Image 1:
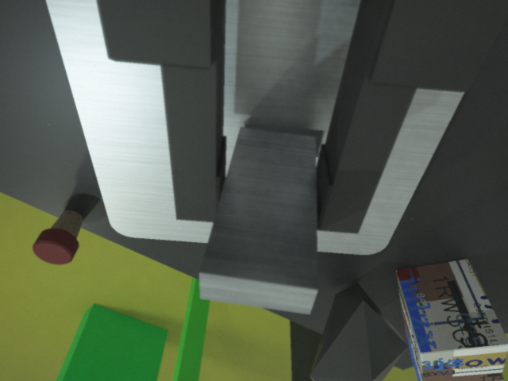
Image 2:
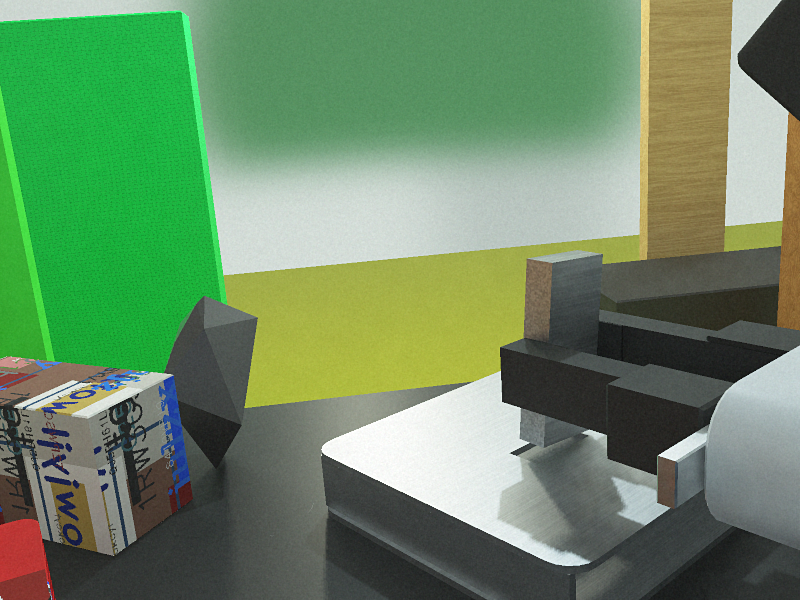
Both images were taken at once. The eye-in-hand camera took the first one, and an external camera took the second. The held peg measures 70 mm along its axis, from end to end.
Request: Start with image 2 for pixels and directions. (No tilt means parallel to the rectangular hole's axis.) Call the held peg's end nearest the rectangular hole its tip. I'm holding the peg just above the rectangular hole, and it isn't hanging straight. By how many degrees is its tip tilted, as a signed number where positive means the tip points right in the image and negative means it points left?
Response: -4°

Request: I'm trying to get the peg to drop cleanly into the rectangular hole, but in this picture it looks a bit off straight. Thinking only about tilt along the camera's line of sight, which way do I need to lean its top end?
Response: Toward the camera

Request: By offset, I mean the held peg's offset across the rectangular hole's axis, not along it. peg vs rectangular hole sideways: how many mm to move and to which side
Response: 2.7 mm, left

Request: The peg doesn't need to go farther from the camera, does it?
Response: No, it doesn't.

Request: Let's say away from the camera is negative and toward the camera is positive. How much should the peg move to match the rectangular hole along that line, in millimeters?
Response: +1.9 mm
